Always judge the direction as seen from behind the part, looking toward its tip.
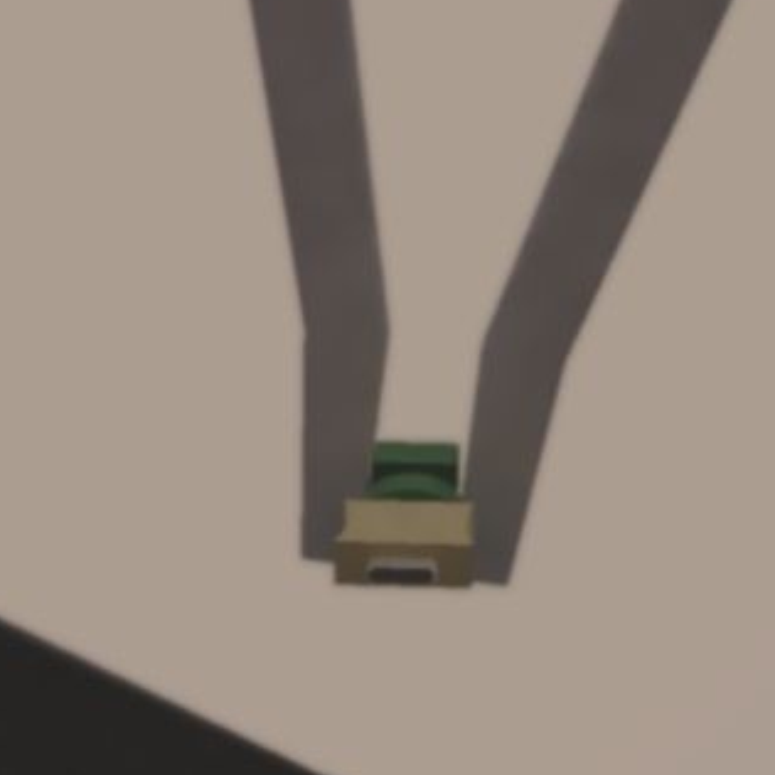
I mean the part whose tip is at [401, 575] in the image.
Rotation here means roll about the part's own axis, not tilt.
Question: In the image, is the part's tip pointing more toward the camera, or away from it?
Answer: Toward
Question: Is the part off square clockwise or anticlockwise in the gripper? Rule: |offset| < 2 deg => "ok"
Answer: Clockwise
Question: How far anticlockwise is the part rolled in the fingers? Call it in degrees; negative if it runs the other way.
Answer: -6
